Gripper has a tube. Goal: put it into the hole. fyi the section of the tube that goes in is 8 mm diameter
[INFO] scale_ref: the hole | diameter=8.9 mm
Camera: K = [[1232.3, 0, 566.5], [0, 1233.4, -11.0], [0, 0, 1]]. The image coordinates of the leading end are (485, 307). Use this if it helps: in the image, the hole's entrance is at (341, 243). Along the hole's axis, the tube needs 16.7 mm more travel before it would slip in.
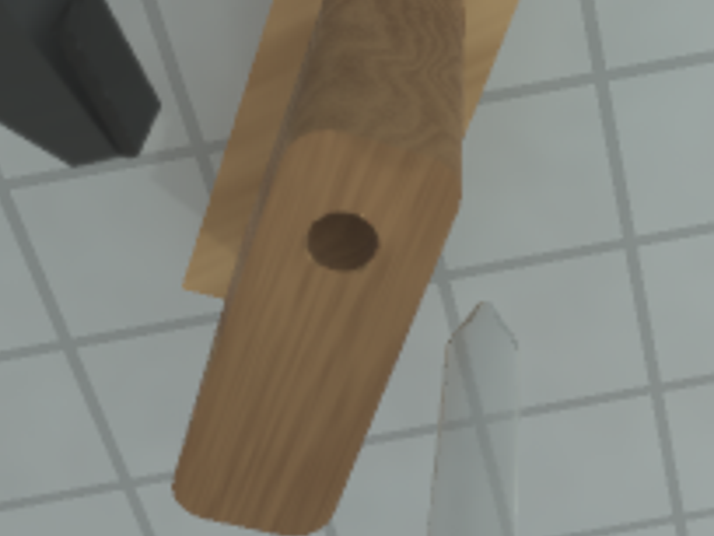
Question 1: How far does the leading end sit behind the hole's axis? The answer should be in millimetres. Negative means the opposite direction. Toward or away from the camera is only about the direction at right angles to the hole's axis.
-4.6

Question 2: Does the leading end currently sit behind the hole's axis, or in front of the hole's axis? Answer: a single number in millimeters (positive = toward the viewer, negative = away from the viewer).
4.6

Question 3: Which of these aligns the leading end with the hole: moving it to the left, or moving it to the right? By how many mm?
17.2 mm left

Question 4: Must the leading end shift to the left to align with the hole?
yes

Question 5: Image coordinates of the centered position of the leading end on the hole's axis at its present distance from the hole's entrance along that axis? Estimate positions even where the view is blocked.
(327, 333)

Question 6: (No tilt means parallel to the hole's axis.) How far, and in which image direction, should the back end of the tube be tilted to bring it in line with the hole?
2° to the right

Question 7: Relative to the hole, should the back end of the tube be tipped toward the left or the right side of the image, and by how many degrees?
Toward the right side, 2 degrees

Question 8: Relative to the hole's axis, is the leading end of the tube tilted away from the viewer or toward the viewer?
toward

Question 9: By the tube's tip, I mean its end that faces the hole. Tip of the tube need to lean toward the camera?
No

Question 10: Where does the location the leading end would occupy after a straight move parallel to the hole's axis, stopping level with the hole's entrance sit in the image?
(484, 221)

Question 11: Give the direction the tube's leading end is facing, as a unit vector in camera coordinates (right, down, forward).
[-0.02, -0.45, 0.90]

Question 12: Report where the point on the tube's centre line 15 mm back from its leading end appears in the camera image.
(479, 408)
